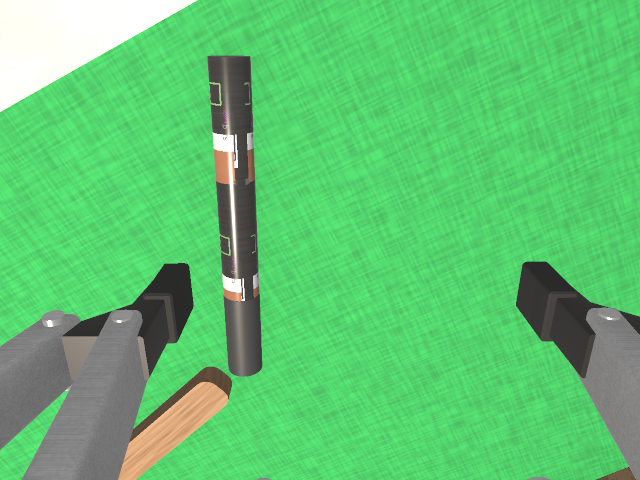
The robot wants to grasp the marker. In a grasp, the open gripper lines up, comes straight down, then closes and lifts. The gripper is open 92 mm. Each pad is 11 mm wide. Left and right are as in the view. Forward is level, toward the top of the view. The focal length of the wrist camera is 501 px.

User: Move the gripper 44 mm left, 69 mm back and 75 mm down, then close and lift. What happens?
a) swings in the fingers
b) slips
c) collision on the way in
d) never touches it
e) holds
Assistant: e

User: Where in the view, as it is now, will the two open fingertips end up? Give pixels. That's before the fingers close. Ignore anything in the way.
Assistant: (149, 343) and (344, 342)

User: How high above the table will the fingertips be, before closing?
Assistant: 8 mm
